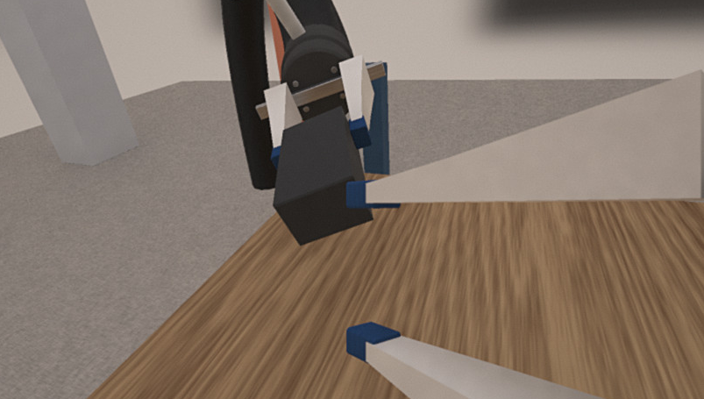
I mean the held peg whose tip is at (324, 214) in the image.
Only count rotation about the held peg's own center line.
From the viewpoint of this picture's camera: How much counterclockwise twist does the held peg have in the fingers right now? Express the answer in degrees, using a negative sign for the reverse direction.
3

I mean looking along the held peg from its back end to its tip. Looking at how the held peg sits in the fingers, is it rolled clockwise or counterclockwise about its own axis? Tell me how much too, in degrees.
clockwise, 3°
